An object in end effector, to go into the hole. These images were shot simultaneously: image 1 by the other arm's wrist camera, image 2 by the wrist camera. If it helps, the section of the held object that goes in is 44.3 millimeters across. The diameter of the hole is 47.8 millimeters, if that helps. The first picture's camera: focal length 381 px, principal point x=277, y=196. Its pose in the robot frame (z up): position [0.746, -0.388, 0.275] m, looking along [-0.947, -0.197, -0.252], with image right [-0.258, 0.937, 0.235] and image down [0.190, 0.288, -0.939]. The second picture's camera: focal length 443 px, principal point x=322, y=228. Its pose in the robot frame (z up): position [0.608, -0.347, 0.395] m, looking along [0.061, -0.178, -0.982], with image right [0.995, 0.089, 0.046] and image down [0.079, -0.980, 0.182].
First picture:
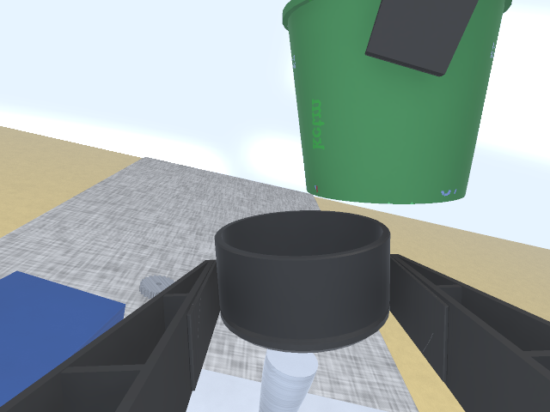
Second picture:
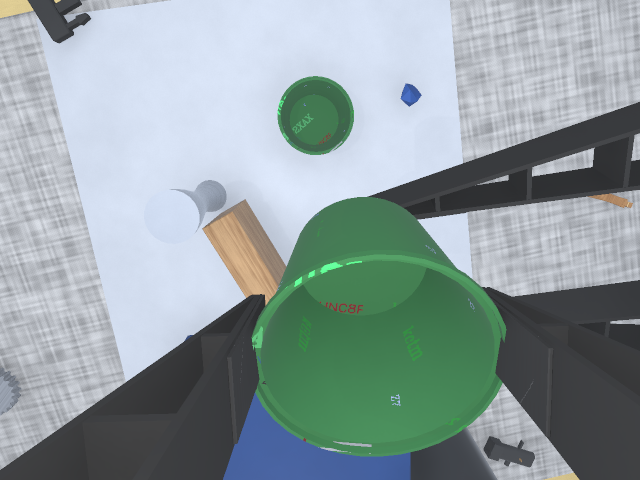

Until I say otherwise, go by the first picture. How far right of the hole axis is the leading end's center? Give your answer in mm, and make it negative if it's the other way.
24.0
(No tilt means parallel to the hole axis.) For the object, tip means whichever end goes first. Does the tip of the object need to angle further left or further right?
Further right
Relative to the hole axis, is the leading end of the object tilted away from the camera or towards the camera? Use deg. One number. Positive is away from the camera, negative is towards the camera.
-1.5
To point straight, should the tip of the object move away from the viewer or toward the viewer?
away
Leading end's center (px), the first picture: x=381, y=190
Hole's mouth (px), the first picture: x=300, y=229
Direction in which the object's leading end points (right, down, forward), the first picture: [0.01, 0.99, 0.16]
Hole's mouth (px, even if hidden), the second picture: x=366, y=300
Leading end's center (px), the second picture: x=361, y=260
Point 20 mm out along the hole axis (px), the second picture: x=372, y=336
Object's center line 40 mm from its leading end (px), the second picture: x=373, y=340
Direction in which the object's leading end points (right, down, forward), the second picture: [0.01, -0.43, 0.90]
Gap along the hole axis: 10.9 mm
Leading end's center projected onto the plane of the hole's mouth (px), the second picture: x=358, y=244
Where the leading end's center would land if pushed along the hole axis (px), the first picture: x=381, y=225
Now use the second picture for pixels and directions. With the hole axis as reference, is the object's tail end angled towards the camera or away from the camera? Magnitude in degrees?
Towards, 2.2 deg
